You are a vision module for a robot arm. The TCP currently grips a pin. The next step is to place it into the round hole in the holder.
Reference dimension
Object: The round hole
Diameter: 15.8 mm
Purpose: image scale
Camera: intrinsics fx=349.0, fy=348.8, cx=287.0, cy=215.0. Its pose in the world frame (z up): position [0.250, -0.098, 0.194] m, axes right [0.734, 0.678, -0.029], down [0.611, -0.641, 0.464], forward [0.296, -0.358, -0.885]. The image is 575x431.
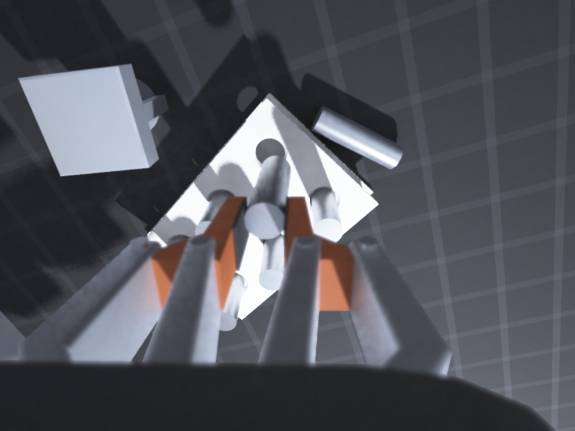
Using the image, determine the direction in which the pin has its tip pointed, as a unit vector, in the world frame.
[0.01, 0.01, -1.00]

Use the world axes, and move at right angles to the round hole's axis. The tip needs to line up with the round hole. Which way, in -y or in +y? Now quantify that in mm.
3.2 mm -y

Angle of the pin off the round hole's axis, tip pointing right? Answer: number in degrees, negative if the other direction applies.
1.1

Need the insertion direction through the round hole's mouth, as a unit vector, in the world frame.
[0.00, 0.00, -1.00]

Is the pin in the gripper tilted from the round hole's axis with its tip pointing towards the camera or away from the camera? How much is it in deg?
0.3 degrees towards

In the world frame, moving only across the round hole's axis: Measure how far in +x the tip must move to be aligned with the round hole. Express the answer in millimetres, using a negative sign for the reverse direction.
-3.5

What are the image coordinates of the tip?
(276, 170)

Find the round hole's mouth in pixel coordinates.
(269, 153)

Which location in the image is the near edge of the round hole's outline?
(272, 138)

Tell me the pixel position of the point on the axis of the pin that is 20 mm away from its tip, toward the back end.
(272, 187)

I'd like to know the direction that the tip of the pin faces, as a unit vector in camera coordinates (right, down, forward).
[0.05, -0.46, 0.88]

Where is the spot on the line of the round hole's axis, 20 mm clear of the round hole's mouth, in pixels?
(266, 166)

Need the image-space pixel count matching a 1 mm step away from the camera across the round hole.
1.9

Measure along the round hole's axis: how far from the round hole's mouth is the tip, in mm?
24.7 mm

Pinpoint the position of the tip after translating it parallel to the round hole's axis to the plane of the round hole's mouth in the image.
(278, 153)

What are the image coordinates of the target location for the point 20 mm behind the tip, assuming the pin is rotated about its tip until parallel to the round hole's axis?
(273, 187)
